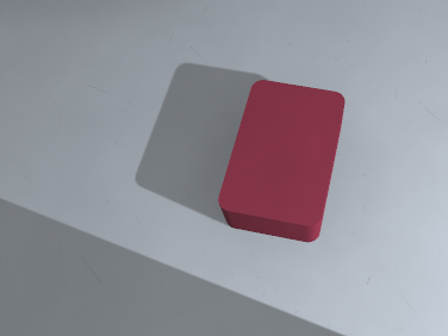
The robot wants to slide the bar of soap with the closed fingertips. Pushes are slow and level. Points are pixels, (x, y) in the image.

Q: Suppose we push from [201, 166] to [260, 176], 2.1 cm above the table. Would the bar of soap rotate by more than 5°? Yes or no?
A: Yes
